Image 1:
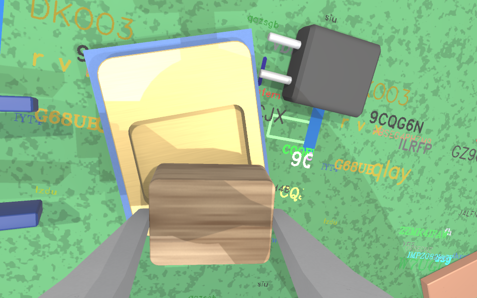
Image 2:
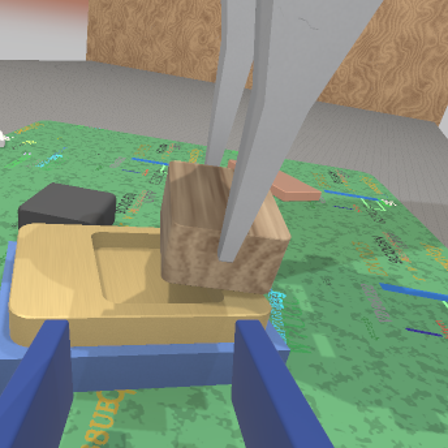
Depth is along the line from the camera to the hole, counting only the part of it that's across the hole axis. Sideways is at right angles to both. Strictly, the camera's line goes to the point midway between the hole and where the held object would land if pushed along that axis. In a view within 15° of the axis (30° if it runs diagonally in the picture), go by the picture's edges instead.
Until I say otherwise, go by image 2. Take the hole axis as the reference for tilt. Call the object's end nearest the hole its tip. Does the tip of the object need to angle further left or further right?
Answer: Further right

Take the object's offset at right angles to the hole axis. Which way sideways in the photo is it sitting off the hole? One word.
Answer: right

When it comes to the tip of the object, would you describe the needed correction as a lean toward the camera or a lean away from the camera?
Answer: Toward

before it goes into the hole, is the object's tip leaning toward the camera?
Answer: no

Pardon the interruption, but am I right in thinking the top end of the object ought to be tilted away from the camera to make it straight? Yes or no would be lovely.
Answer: Yes

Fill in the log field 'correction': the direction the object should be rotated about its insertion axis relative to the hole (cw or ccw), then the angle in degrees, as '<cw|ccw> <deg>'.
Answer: ccw 10.9

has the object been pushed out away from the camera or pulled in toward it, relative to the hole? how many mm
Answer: pushed out away from the camera, 10.9 mm

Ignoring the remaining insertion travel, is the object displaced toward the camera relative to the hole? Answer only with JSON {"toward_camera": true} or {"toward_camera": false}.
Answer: {"toward_camera": false}

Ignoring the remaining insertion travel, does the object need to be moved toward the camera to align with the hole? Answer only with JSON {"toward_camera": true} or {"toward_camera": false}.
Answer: {"toward_camera": true}
